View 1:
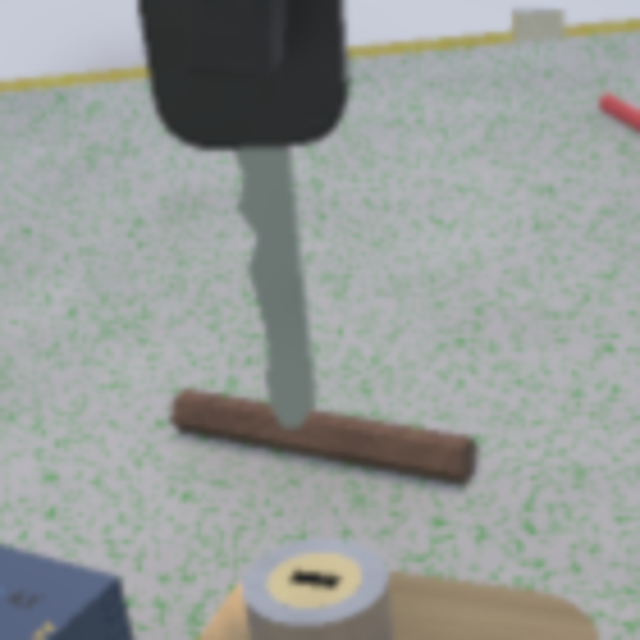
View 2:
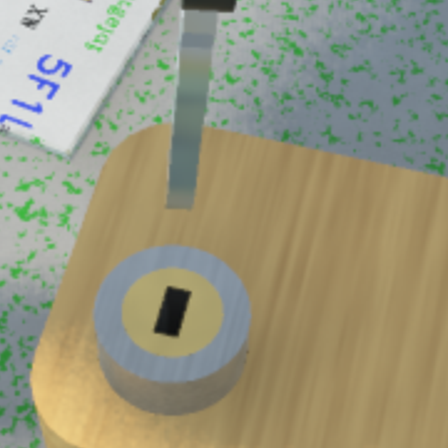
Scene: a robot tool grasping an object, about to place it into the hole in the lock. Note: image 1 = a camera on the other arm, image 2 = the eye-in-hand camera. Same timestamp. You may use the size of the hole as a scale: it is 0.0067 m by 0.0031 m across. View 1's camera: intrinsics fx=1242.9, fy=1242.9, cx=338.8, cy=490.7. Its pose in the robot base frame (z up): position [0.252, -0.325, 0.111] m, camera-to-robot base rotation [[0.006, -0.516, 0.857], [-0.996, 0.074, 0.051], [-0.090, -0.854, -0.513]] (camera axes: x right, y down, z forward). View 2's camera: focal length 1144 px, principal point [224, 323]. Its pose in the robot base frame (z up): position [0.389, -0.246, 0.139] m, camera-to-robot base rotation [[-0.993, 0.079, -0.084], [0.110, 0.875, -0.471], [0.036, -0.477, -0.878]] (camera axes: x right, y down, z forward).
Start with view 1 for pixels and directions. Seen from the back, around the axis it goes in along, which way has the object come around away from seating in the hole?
Counterclockwise
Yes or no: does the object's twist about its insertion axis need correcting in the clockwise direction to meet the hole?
Yes
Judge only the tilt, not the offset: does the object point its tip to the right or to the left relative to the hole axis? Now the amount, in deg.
0°
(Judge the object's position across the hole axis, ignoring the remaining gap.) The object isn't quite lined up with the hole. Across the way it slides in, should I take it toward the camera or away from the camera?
away
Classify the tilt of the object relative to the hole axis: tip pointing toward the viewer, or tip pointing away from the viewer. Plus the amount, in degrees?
away, 4°
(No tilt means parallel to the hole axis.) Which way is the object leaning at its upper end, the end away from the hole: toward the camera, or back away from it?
Toward the camera
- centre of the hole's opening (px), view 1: [314, 579]
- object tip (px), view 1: [292, 421]
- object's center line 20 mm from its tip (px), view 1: [273, 265]
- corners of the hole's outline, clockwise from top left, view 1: [295, 569], [343, 576], [334, 590], [286, 583]
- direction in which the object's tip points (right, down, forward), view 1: [0.08, 0.82, 0.56]
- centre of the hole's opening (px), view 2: [172, 311]
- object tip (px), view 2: [178, 201]
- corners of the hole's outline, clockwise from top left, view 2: [167, 285], [191, 291], [178, 338], [152, 332]
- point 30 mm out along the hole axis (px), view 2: [171, 161]
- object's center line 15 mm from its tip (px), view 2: [189, 105]
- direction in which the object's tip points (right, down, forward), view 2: [-0.10, 0.49, 0.87]
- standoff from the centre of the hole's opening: 23 mm
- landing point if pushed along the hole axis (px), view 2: [178, 313]
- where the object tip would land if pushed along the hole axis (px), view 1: [312, 582]
